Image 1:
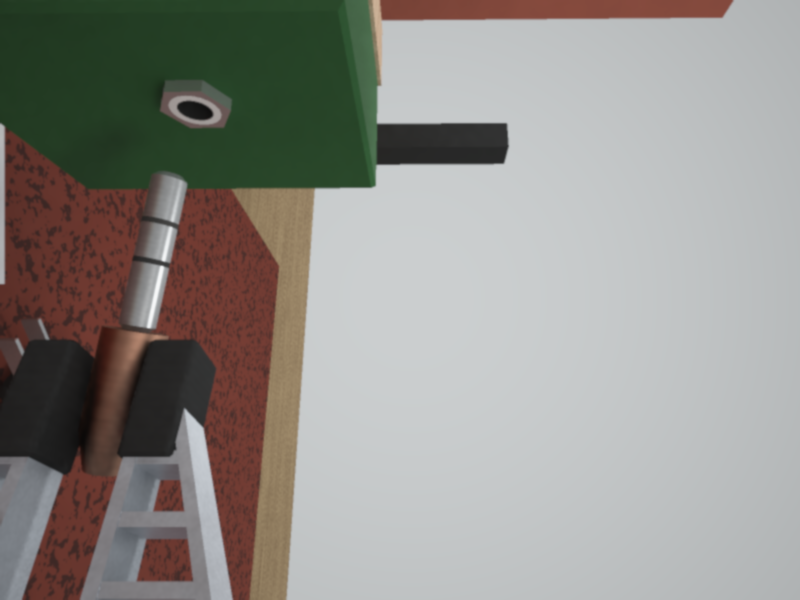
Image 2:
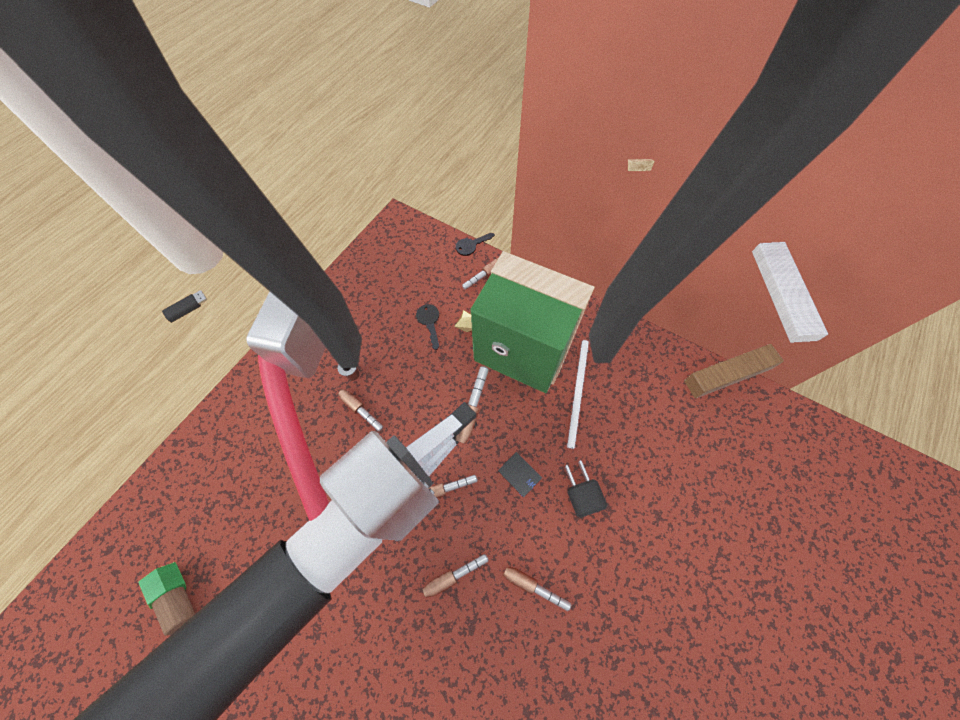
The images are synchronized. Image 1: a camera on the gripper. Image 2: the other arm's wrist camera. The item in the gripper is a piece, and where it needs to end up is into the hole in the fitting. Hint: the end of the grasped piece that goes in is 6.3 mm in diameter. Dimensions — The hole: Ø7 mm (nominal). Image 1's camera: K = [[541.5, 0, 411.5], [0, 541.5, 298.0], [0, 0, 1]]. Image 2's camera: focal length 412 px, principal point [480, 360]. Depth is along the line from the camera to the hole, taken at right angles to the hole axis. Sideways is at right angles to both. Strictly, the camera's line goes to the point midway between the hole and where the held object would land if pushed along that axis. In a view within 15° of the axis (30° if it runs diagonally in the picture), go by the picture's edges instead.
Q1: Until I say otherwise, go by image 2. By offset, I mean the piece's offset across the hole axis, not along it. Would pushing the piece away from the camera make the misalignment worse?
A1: Yes

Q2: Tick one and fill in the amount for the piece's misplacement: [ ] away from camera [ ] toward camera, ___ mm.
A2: Away from camera, 2.2 mm

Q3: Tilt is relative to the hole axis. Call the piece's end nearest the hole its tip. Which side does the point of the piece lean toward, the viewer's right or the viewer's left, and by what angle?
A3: The viewer's left, 10°

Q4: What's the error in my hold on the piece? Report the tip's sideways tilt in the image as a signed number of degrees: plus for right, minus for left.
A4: -10°

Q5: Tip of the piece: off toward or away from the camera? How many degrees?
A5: Toward, 8°

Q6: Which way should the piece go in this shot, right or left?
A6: It should go right.

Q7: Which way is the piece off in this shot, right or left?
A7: It's off to the left.

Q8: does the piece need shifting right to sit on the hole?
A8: yes
